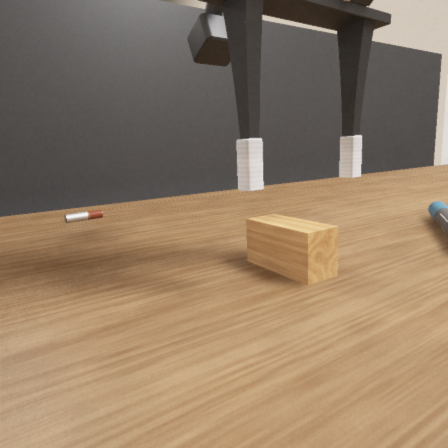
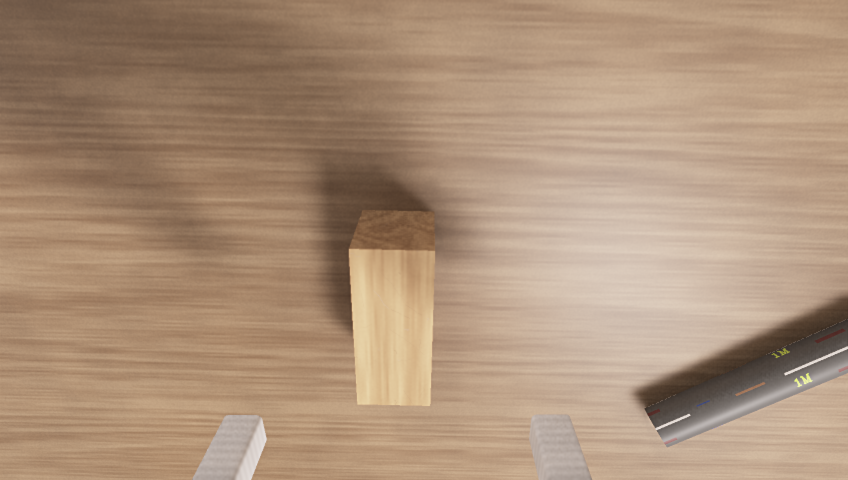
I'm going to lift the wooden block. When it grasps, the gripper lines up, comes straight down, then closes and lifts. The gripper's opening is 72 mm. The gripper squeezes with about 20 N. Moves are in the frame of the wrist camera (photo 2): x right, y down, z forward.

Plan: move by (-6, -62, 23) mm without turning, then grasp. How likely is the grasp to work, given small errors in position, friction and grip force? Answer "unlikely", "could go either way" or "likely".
unlikely

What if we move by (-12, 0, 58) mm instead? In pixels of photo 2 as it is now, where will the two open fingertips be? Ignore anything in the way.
(284, 368) and (466, 368)

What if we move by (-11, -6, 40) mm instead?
(272, 366) and (473, 365)
